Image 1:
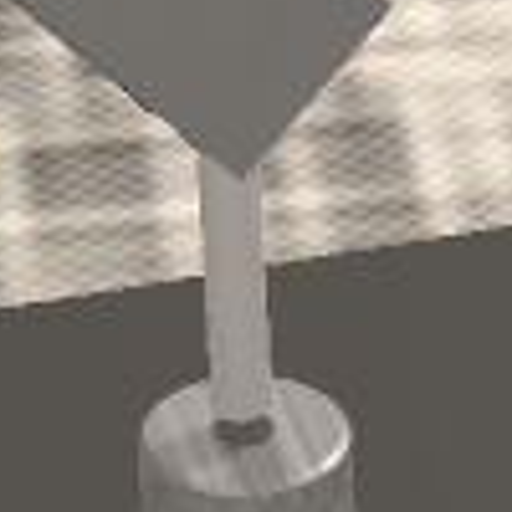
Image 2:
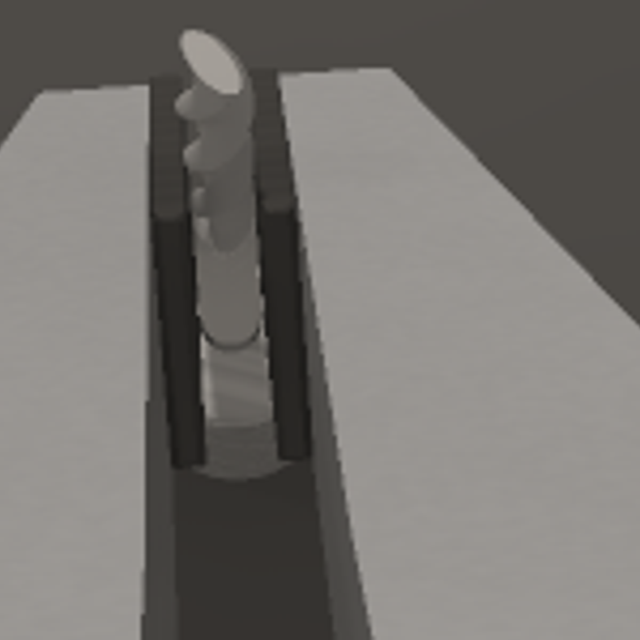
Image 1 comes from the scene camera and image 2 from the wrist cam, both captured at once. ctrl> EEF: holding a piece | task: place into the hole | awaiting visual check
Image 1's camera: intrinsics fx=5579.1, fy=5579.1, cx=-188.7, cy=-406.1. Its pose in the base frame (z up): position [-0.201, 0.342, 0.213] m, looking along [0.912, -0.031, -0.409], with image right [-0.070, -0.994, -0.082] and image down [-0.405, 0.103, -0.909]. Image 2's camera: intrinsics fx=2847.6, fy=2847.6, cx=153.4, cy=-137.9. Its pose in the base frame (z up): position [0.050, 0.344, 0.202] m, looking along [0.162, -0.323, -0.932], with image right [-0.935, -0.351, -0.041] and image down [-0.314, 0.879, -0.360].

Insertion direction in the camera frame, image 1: [0.08, 0.91, 0.41]
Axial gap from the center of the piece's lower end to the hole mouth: 1.3 mm
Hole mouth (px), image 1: (243, 429)
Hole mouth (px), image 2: (230, 321)

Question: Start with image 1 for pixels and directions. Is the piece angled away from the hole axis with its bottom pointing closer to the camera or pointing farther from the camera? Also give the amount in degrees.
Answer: 0°
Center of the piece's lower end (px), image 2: (230, 315)
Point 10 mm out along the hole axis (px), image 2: (227, 282)
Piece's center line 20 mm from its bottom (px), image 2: (224, 231)
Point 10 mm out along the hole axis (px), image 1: (234, 276)
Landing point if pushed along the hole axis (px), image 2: (231, 320)
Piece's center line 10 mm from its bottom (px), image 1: (233, 256)
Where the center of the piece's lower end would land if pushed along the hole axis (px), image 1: (243, 429)
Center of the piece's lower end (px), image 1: (242, 409)
